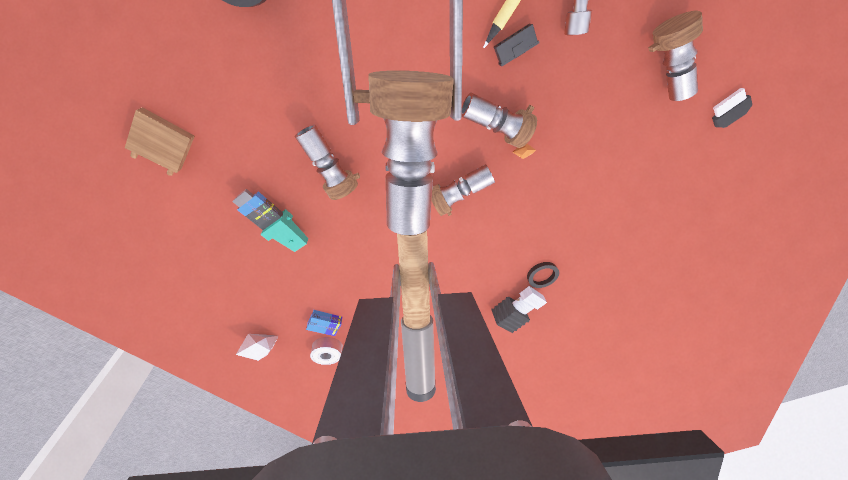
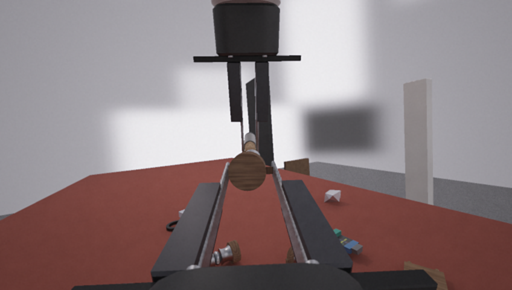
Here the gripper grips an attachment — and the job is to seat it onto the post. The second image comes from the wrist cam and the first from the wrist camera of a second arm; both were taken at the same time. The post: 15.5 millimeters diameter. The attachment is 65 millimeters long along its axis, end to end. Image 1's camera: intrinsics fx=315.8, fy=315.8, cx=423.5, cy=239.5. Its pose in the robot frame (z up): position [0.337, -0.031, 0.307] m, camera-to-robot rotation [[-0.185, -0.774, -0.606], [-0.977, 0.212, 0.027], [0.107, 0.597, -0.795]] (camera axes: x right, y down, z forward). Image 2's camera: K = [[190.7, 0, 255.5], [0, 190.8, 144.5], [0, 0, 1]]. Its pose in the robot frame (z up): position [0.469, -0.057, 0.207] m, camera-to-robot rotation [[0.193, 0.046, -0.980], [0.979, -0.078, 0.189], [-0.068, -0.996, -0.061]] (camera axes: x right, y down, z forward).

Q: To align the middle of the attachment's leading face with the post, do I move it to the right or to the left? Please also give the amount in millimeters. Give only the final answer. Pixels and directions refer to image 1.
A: right, 1.6 mm
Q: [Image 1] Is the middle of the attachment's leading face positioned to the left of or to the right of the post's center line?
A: left
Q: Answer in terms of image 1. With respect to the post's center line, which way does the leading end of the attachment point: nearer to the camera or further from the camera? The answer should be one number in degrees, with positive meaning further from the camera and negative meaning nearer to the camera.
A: 11
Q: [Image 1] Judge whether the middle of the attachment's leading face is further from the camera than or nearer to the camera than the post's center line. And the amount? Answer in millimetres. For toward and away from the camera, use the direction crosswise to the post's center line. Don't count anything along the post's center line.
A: nearer, 4.5 mm
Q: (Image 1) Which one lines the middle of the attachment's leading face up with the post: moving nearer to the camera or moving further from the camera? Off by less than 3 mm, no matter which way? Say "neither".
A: further
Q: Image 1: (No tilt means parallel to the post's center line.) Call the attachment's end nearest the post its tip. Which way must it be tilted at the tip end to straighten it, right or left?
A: right
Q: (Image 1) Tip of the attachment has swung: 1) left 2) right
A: 1
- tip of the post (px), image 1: (411, 229)
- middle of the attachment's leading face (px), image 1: (408, 223)
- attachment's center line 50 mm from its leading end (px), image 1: (410, 117)
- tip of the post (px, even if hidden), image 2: (250, 160)
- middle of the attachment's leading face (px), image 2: (251, 158)
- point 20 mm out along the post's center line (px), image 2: (250, 167)
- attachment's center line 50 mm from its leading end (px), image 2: (248, 168)
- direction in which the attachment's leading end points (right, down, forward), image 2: [0.04, -0.11, 0.99]
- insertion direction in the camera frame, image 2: [-0.04, -0.28, 0.96]
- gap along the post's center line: 5.2 mm
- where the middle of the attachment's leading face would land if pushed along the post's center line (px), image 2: (251, 157)
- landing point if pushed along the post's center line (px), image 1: (408, 233)
